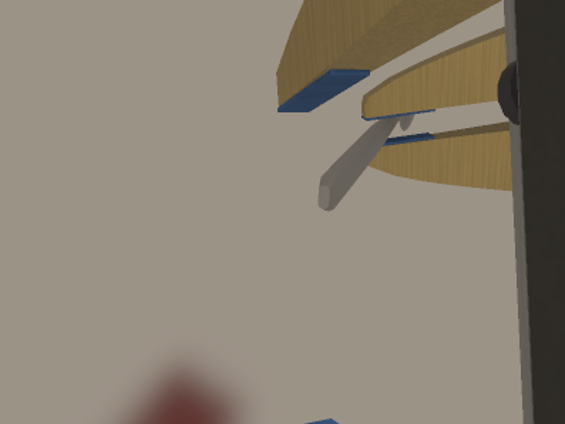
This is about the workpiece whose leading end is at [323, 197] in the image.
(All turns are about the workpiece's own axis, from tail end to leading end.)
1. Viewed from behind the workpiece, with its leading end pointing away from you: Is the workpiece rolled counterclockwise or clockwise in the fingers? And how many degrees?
counterclockwise, 8°
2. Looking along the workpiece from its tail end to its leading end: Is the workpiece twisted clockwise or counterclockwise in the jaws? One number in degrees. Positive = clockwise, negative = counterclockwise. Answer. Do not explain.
-8
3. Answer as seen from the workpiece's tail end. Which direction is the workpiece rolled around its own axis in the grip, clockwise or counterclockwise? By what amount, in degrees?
counterclockwise, 8°
